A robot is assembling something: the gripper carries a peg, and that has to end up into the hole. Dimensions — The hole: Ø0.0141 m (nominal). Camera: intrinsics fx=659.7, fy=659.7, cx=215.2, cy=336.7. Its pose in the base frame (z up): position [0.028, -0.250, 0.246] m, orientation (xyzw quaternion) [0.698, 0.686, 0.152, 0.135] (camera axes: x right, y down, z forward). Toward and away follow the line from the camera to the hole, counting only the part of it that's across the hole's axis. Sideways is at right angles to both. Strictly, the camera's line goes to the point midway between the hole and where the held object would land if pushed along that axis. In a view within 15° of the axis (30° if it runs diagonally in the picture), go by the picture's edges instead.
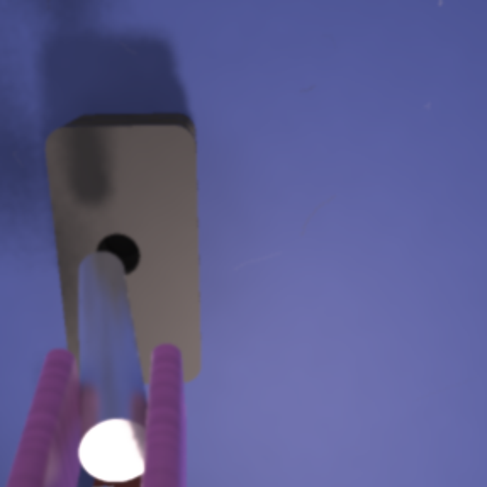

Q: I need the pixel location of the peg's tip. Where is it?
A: (101, 273)
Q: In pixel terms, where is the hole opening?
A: (118, 255)
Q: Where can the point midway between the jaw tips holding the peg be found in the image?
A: (119, 387)
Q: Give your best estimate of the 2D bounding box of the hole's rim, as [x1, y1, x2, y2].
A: [95, 233, 140, 276]
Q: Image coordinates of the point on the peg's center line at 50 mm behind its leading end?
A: (110, 363)
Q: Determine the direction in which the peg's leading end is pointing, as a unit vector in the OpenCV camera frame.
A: [-0.19, -0.46, 0.87]
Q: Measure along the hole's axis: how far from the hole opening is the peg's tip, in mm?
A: 31.5 mm
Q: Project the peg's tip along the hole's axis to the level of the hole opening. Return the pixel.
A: (114, 242)
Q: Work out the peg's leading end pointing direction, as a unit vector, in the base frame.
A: [-0.07, -0.16, -0.98]
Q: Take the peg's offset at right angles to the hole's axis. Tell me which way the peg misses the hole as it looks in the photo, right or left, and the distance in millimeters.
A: Left, 2.5 millimeters
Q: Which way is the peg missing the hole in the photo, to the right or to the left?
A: It's missing it to the left.
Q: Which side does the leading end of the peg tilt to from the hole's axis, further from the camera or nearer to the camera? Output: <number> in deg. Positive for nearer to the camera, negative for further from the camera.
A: 0
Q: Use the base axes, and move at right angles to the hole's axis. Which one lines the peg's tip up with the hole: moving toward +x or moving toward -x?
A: +x
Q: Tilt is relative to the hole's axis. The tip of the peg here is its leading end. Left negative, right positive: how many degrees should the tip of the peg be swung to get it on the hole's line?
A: 10°
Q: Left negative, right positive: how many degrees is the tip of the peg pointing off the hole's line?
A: -10°
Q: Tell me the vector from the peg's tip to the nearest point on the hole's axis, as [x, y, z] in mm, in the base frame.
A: [4.2, 0.8, 0.0]
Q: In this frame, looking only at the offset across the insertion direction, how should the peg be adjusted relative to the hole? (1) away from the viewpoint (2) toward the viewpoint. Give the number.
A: 1
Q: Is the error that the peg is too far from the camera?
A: No
